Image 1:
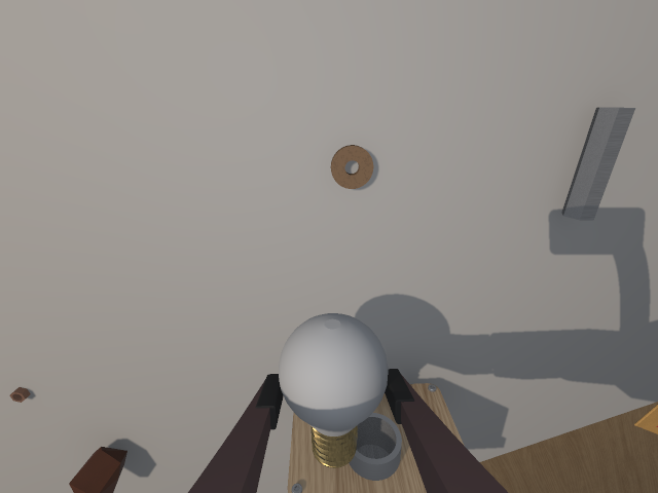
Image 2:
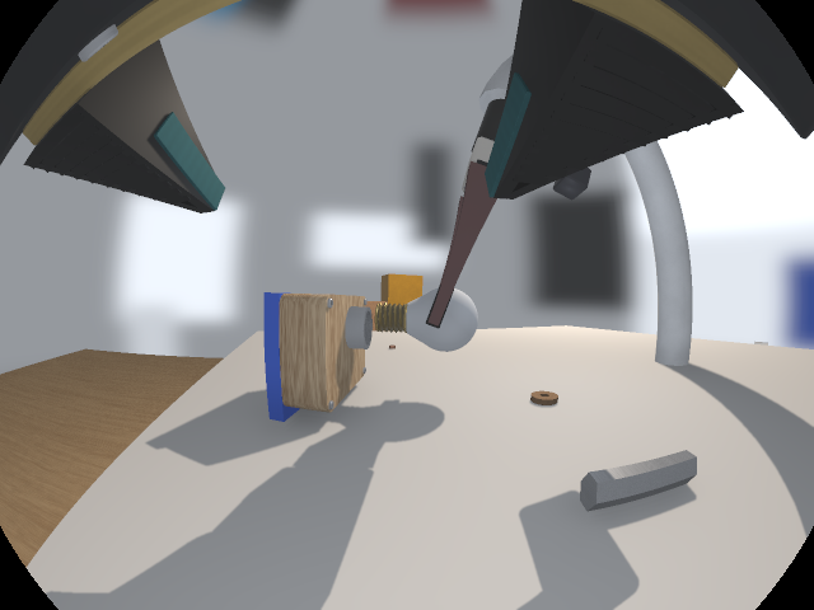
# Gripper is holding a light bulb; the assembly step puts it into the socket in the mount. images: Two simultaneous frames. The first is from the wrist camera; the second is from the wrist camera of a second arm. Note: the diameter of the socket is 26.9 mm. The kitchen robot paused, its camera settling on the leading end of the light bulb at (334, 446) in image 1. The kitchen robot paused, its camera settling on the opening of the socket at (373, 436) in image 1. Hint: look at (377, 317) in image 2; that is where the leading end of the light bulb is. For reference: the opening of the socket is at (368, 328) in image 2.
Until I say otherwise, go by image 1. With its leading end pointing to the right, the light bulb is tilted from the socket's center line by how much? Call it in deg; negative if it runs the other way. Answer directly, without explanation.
0

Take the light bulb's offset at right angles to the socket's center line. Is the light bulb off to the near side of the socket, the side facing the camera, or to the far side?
near

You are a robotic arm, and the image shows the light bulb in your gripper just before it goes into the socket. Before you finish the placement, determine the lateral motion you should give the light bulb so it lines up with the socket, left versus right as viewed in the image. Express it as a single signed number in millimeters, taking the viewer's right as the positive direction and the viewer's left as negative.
+22.7 mm

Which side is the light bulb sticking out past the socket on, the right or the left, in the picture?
left

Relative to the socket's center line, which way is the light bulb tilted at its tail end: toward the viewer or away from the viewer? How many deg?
0°

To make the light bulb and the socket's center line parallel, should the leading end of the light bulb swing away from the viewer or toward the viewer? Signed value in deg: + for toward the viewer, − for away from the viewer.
0
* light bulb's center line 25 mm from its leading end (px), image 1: (333, 415)
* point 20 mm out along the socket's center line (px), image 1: (374, 412)
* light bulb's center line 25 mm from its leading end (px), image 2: (406, 318)
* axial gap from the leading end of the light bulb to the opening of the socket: 2.8 mm
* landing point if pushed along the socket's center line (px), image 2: (374, 317)
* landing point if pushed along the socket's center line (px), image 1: (334, 449)

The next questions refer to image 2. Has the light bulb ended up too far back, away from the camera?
Yes

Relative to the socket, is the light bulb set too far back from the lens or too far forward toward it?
Too far back from the lens, 23.0 mm.

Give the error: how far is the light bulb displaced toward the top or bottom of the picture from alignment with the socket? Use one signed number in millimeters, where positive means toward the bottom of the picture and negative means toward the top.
-9.1 mm

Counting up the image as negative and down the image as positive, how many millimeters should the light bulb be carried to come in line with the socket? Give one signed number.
+9.1 mm
